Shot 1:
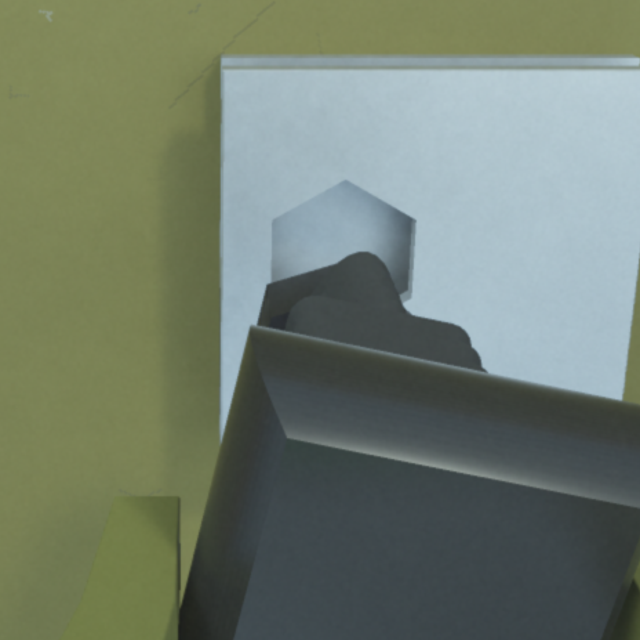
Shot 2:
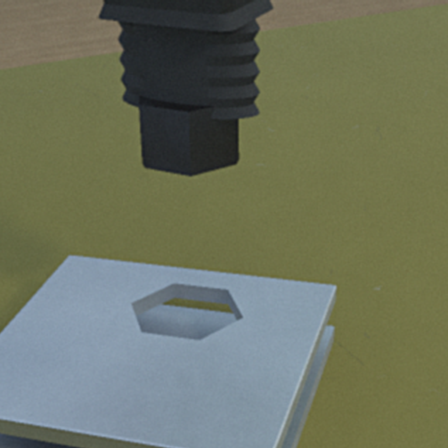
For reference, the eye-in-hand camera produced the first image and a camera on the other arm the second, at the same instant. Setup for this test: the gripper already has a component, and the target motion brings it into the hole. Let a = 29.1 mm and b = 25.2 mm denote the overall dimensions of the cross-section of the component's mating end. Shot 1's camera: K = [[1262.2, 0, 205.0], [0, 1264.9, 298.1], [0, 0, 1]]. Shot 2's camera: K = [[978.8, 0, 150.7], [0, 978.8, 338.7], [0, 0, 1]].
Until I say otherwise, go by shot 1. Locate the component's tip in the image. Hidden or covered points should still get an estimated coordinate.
(328, 335)
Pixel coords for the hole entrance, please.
(342, 259)
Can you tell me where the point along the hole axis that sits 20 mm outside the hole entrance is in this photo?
(353, 292)
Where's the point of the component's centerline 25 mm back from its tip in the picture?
(343, 396)
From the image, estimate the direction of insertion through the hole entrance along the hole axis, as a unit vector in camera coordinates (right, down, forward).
[0.00, -0.34, 0.94]
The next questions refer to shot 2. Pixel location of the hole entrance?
(186, 310)
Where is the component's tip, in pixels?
(190, 156)
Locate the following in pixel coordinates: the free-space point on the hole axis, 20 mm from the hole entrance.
(183, 247)
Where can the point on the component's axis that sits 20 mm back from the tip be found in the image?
(188, 82)
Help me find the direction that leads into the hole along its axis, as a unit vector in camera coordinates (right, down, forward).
[0.05, 0.85, 0.53]
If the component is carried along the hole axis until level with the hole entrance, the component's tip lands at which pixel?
(195, 298)
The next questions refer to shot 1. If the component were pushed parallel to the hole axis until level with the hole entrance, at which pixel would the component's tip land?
(308, 257)
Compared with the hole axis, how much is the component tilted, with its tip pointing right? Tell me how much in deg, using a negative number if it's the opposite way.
0
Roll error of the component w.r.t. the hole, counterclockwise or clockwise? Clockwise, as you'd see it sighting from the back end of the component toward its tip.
Clockwise
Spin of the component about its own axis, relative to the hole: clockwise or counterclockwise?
Clockwise
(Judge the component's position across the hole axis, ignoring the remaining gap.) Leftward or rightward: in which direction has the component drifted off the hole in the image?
Leftward
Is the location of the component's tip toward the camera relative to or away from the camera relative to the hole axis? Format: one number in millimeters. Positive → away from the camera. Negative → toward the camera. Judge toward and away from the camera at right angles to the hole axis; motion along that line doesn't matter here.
-2.6
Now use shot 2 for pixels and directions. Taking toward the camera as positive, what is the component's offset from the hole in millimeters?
-6.4 mm
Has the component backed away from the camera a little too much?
Yes
